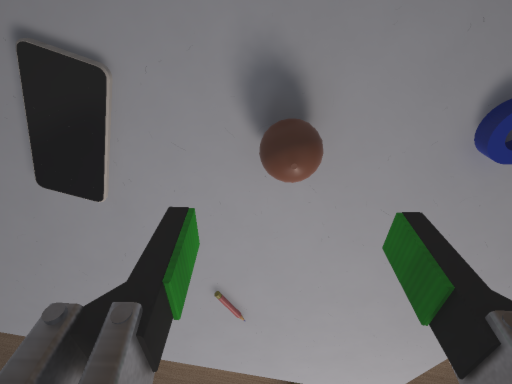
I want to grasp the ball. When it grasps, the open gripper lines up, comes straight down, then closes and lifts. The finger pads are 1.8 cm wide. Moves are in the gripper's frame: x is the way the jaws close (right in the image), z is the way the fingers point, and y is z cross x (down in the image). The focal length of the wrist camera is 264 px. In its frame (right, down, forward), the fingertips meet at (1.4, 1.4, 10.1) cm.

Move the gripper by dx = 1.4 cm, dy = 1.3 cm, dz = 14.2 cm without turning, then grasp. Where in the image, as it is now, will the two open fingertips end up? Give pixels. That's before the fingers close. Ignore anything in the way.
(248, 126) and (334, 128)

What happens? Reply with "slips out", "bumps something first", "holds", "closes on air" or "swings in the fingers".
slips out
